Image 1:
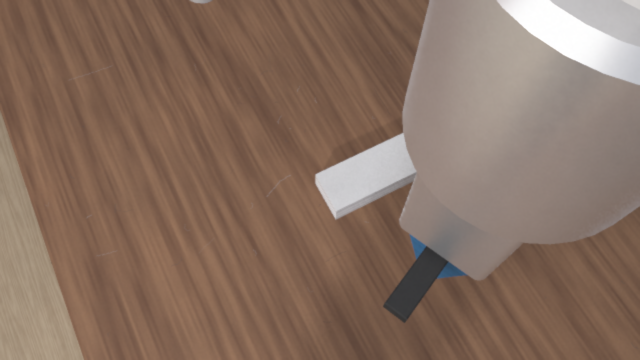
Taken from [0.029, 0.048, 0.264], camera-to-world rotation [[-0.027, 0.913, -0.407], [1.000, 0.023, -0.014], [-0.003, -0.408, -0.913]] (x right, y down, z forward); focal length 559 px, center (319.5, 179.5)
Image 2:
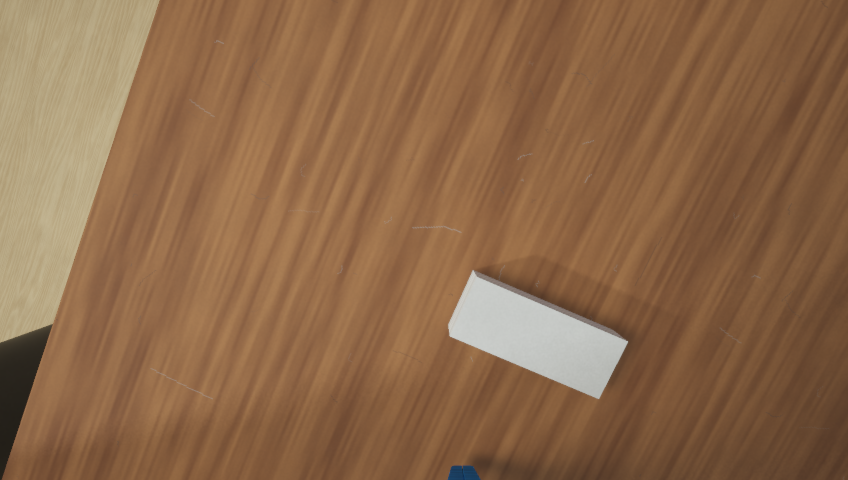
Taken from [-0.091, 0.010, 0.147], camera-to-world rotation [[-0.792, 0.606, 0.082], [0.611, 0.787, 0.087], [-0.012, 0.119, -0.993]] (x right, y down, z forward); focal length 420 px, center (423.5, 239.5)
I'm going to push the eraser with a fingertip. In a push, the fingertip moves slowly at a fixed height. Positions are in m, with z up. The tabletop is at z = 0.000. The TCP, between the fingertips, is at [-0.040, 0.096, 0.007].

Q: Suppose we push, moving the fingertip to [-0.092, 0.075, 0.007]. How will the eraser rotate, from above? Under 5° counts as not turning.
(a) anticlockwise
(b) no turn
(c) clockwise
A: a
